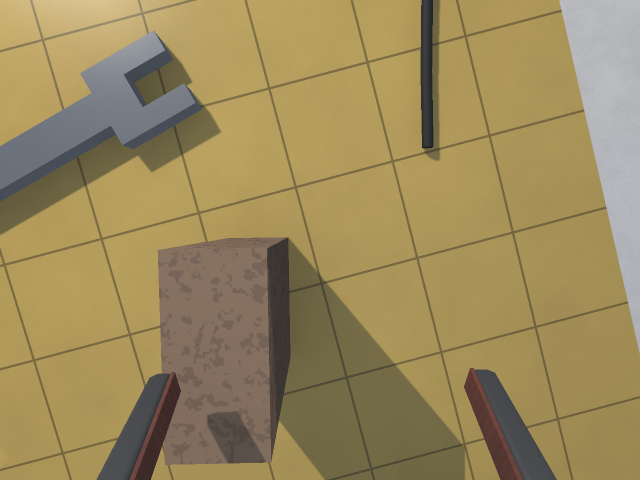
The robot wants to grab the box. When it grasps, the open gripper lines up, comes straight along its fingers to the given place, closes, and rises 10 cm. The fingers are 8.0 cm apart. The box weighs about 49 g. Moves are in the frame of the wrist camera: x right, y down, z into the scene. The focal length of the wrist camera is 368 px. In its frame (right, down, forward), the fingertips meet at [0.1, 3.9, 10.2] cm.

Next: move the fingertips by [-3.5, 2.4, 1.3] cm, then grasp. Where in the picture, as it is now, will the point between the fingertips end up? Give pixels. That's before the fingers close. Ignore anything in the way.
[211, 439]

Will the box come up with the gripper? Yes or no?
Yes

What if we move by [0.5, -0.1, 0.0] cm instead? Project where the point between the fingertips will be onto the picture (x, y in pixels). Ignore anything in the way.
[341, 376]

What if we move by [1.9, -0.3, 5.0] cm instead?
[366, 325]

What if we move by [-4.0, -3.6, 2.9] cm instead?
[211, 247]

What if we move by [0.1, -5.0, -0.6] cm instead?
[325, 194]
